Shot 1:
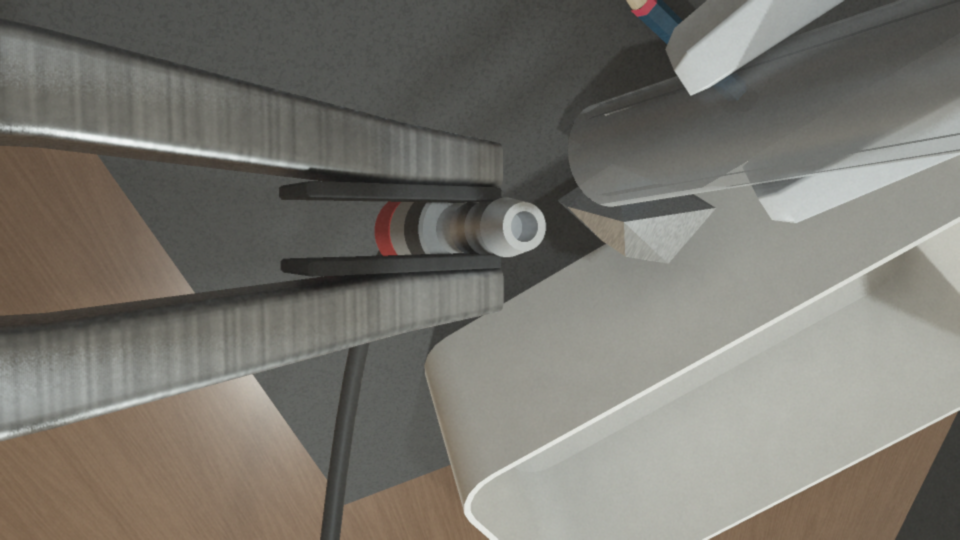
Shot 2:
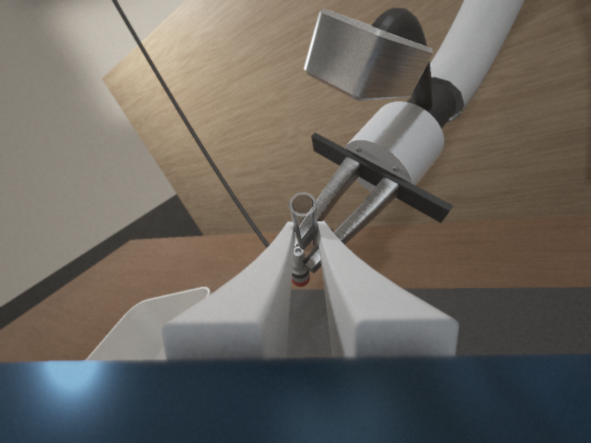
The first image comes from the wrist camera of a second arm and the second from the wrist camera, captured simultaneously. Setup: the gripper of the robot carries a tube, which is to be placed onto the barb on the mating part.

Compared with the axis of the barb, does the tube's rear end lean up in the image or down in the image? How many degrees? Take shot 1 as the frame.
3 deg up

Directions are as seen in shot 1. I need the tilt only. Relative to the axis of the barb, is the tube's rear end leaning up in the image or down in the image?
up

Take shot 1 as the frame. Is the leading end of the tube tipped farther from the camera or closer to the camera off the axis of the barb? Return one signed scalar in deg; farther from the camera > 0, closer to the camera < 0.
-8

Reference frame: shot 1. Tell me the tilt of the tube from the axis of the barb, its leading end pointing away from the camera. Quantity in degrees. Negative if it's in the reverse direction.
-8

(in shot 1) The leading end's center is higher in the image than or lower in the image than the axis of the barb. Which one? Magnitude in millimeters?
8.3 mm higher

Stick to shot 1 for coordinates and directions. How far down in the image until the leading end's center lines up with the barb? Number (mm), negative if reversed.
8.3

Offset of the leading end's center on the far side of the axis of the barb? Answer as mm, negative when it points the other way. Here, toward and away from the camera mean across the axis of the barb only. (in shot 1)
-0.1
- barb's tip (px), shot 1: (524, 226)
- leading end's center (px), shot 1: (605, 155)
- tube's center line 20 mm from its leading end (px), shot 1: (749, 119)
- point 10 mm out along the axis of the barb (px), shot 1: (559, 225)
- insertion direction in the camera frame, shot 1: [-0.41, -0.04, 0.91]
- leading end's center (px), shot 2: (307, 241)
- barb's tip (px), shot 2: (298, 251)
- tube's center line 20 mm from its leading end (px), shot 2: (306, 229)
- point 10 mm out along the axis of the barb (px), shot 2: (297, 244)
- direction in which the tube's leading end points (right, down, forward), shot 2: [0.07, 0.42, 0.90]
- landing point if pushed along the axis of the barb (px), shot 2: (308, 257)
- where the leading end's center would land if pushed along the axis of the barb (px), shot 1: (517, 172)

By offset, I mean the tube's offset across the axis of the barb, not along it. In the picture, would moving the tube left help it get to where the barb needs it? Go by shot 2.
Yes

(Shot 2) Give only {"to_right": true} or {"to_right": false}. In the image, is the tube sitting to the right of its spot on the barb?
{"to_right": true}

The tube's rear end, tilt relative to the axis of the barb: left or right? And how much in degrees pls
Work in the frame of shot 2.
3 deg left

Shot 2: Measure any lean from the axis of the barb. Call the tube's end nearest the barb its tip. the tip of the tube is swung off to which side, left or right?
right

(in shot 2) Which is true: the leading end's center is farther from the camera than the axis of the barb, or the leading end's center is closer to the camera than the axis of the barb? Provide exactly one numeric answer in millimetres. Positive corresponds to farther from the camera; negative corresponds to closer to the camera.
-4.9

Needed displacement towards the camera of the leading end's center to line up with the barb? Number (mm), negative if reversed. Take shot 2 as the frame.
-4.9
